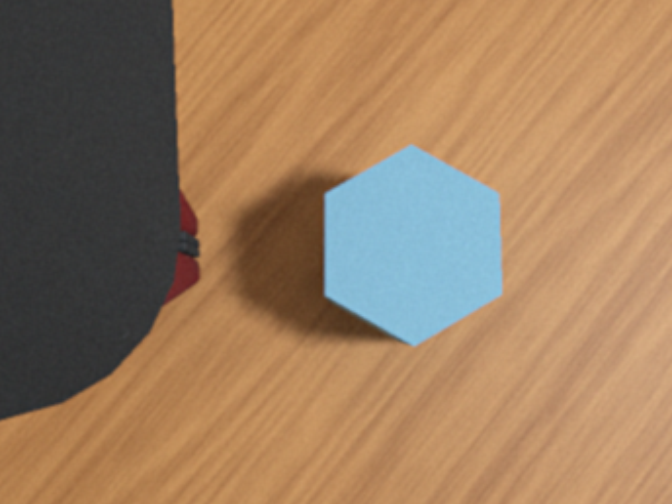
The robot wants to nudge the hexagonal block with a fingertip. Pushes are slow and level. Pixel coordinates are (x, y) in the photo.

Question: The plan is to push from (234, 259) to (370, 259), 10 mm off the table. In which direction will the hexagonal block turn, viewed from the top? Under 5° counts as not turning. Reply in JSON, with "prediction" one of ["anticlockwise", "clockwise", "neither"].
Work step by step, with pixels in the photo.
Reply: In the photo, it goes mostly right.
The center of mass is at (405, 252). Projected to the push's height, it's at (401, 256).
The push's line passes through the center of mass.
Pushing right, through the center of mass, slides it with almost no turn.
Answer: {"prediction": "neither"}
